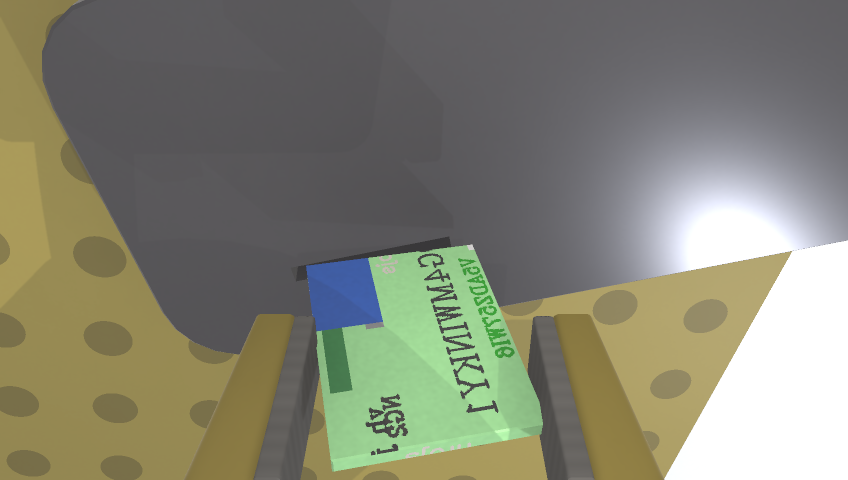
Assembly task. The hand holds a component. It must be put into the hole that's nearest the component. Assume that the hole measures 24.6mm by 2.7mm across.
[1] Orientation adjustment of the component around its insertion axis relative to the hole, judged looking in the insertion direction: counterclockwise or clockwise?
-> counterclockwise

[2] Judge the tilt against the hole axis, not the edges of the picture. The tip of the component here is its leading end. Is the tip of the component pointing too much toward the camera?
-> Yes

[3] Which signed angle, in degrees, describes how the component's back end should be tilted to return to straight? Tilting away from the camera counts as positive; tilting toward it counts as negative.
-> -5°

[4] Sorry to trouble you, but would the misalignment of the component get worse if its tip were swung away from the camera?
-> No

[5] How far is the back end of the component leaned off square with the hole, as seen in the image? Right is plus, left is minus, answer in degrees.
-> 9°

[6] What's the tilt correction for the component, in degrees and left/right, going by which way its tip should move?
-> 9° right

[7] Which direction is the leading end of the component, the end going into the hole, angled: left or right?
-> left

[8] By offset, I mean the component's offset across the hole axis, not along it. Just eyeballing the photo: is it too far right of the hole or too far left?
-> It's too far right.

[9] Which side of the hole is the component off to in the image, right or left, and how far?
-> Right, 2.9 mm

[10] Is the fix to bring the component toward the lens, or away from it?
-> Away from the lens, 3.5 mm.

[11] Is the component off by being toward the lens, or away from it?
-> Toward the lens, 3.5 mm.
